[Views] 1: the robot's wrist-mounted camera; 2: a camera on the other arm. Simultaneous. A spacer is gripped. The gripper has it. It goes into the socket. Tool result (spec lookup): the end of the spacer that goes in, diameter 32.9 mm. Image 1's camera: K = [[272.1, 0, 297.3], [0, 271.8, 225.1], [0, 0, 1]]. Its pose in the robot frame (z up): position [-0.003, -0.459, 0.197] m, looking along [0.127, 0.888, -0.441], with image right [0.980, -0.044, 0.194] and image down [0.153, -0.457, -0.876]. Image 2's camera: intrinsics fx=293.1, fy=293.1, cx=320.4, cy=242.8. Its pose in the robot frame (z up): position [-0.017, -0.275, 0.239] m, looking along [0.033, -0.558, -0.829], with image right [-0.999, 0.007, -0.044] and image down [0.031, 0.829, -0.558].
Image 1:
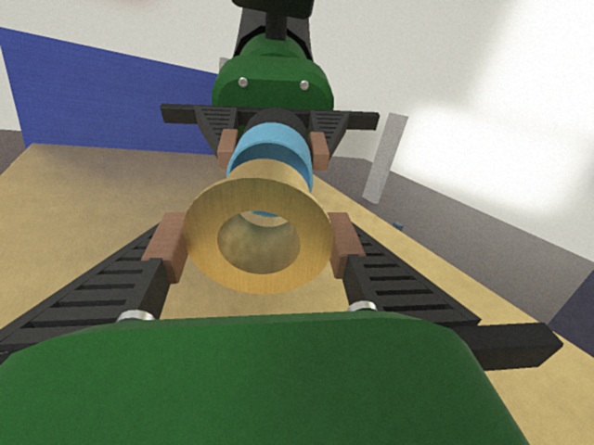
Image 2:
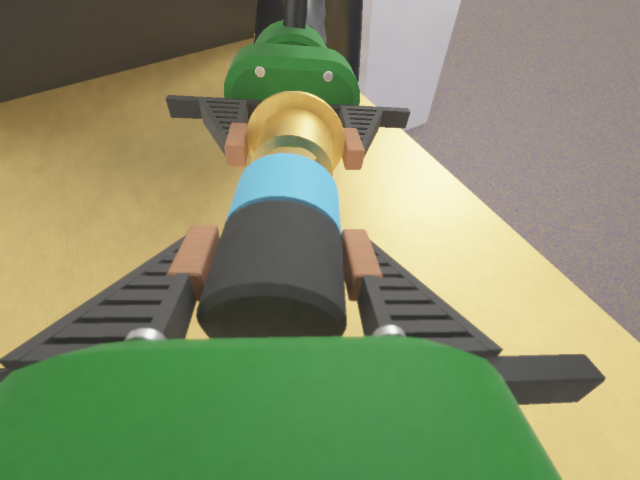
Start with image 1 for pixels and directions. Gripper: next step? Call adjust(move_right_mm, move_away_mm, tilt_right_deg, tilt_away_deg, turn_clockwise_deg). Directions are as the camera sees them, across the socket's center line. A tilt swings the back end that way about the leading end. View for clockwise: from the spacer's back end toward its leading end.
adjust(0.2, 0.1, 0, 0, 0)
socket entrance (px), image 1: (270, 182)
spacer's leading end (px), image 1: (266, 200)
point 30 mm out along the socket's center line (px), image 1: (263, 224)
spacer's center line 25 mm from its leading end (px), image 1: (259, 243)
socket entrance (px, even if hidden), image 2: (288, 197)
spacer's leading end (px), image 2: (291, 174)
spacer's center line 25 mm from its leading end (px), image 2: (295, 143)
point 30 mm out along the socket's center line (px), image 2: (293, 154)
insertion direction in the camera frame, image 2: [0.00, 0.73, -0.68]
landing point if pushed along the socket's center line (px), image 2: (289, 197)
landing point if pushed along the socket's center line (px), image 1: (269, 182)
